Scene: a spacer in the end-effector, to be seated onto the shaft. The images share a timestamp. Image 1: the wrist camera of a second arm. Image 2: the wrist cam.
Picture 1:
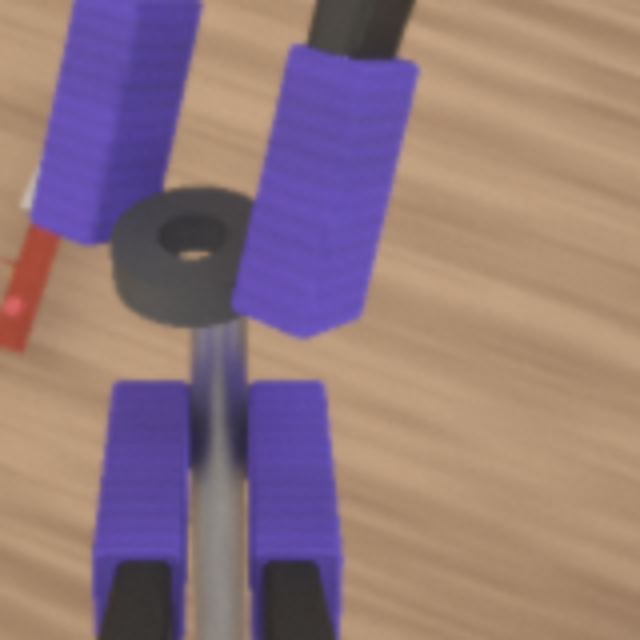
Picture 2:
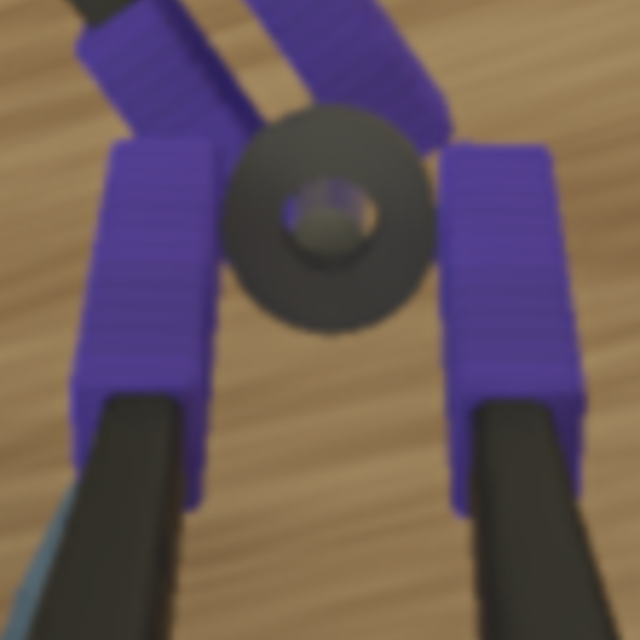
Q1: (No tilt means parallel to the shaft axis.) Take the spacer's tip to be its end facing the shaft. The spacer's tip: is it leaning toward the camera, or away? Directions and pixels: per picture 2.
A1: away

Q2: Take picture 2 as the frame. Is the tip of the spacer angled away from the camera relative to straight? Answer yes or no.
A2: yes

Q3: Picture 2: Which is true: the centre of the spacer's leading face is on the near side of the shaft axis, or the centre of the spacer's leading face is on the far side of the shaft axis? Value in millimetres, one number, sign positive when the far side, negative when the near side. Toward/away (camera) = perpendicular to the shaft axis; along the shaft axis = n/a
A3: -4.1

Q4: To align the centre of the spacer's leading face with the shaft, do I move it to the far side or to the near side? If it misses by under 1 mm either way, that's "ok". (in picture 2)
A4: Far side
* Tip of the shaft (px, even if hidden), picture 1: [218, 274]
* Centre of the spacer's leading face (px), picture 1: [196, 274]
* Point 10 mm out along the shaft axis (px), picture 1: [217, 202]
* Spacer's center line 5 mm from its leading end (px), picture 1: [193, 238]
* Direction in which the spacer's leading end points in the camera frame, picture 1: [0.04, 0.88, 0.47]
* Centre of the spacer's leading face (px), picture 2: [330, 209]
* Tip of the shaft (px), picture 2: [328, 246]
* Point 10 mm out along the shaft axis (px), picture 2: [326, 284]
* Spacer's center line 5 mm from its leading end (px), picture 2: [329, 224]
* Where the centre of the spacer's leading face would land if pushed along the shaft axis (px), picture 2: [330, 201]
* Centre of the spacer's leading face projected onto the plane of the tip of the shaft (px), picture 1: [196, 292]
